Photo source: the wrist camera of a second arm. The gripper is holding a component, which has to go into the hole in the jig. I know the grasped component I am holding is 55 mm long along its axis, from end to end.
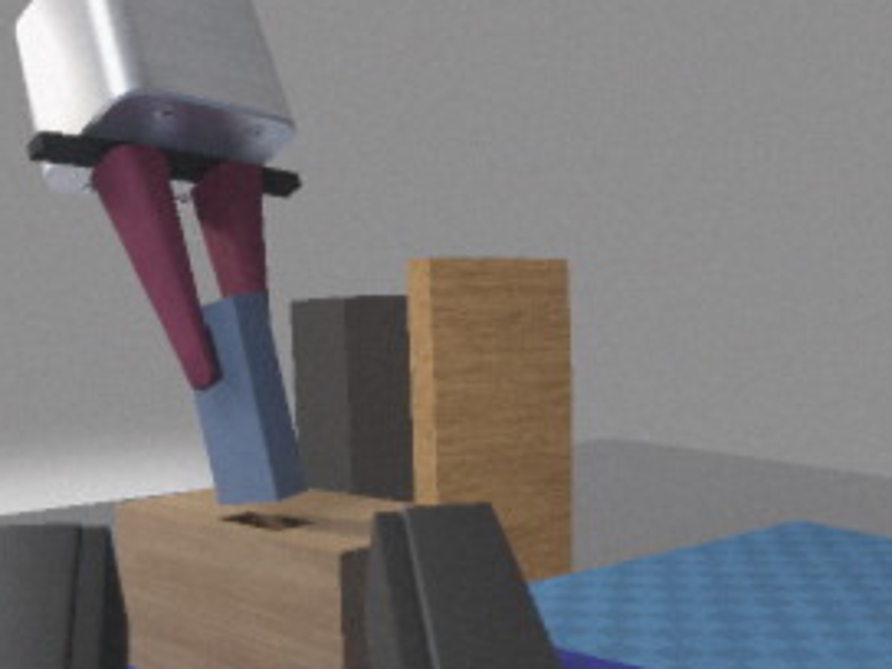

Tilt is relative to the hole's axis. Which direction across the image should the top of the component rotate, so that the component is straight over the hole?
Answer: Right
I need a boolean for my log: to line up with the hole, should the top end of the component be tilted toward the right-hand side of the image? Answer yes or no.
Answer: yes
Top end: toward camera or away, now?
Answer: away
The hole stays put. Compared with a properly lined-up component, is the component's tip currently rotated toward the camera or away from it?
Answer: The tip is rotated 3° toward the camera.
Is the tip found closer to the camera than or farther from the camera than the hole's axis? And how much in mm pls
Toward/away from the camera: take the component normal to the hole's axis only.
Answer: Can't tell exactly from this view: somewhere between 16.0 mm closer and 3.0 mm farther. A closer look or another angle would help.
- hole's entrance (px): (264, 520)
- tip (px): (262, 498)
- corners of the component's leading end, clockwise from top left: (218, 506), (248, 496), (308, 491), (277, 501)
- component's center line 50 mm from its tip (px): (222, 322)
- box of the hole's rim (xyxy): [215, 511, 315, 531]
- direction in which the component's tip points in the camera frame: [0.22, 0.97, 0.11]
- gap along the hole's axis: 6.1 mm
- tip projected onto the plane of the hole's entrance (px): (263, 520)
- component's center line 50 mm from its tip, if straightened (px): (252, 317)
